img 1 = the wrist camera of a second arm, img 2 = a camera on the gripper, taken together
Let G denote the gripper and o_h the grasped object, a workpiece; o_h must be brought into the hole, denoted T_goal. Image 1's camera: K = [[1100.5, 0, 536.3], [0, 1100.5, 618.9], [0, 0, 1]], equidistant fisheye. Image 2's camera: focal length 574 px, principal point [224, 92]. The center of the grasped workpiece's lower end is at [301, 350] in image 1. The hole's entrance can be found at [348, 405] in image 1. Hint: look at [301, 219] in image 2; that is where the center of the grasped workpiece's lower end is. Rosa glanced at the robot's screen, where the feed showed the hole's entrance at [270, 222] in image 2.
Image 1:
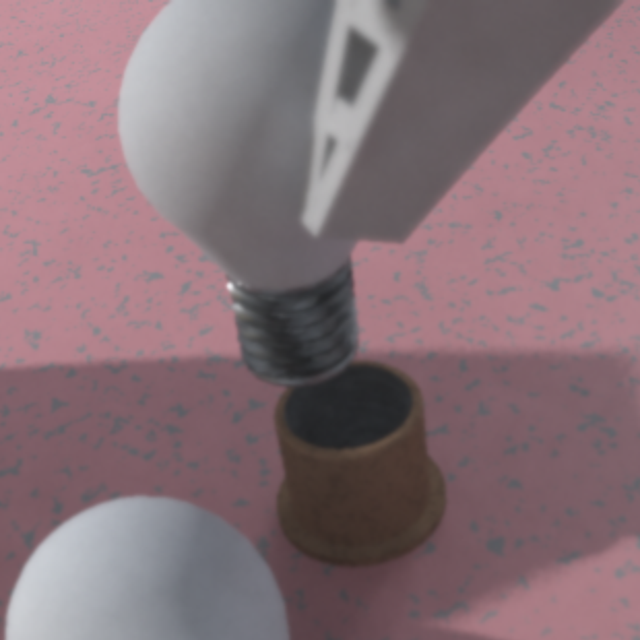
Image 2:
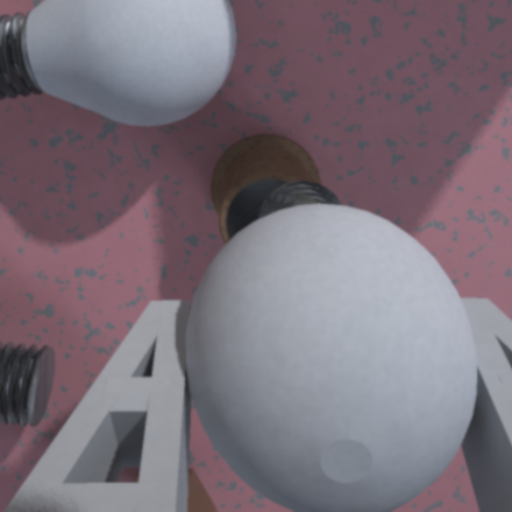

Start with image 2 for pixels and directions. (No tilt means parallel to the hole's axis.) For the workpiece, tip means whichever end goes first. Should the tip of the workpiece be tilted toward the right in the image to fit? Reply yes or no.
no
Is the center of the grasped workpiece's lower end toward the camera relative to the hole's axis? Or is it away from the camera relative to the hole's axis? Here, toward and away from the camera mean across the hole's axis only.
toward
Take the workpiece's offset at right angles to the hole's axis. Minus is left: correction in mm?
-5.0 mm
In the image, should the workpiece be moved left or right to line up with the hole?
Left
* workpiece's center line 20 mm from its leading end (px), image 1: [280, 204]
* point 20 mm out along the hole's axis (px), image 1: [329, 263]
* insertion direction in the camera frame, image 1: [-0.02, 0.61, 0.79]
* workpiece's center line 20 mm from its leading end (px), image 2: [314, 288]
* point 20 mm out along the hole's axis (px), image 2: [279, 284]
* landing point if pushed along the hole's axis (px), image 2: [297, 203]
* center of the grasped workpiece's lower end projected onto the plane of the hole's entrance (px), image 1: [308, 393]
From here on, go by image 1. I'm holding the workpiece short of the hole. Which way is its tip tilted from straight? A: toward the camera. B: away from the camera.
B
